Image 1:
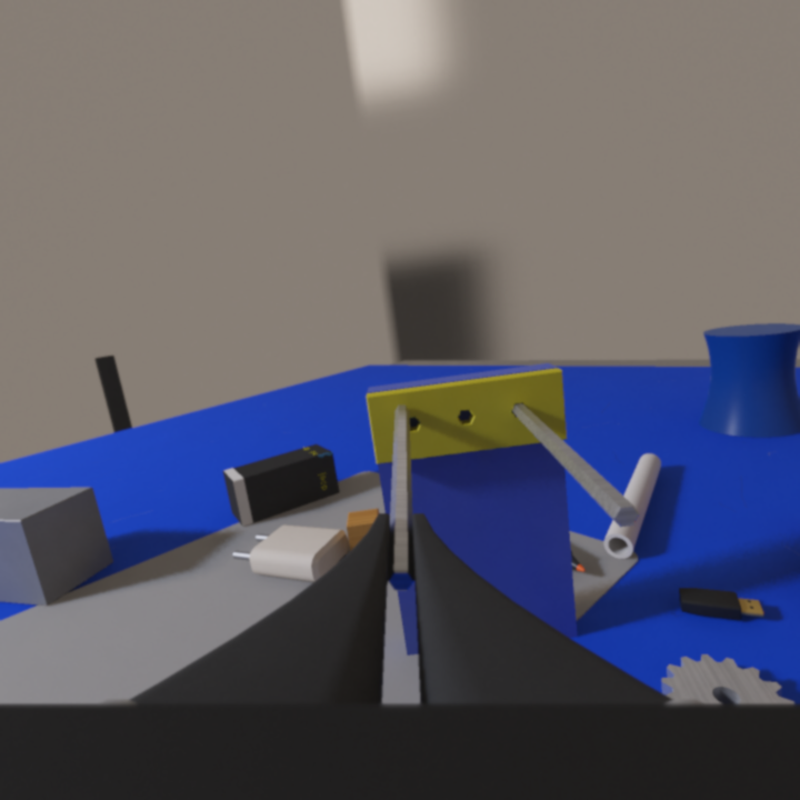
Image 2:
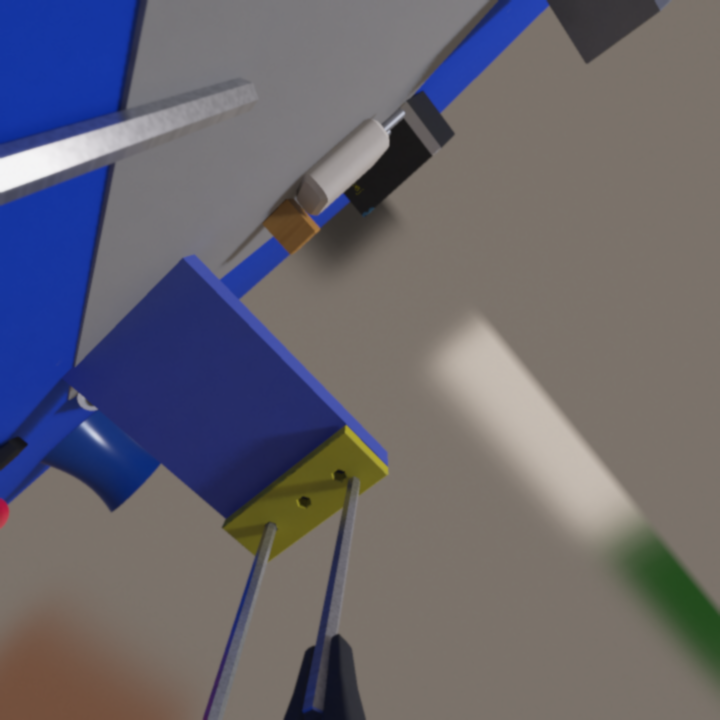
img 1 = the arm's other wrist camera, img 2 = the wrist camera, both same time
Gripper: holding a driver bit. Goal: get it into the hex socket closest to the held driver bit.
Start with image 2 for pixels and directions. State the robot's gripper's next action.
Tilt the driver bit's rear end 4° to the right and 5° away from the viewer, pivoting on its tip. Turn it 8° anticlockwise, as seen from its rear end. Shift the driver bit 5.6 mm to the left and 1.7 mm toward the viewer. Then push it straight in.
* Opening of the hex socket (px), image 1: (412, 424)
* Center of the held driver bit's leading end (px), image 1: (402, 410)
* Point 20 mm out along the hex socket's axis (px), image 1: (413, 442)
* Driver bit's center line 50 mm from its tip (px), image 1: (401, 482)
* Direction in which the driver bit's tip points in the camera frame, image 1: [0.00, -0.31, 0.95]
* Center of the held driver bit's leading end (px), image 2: (354, 481)
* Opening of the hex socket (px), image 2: (339, 475)
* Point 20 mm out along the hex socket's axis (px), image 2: (335, 511)
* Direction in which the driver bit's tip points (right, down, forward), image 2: [0.07, -0.24, 0.97]
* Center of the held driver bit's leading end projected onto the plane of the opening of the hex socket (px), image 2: (354, 480)
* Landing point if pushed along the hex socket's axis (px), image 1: (402, 410)
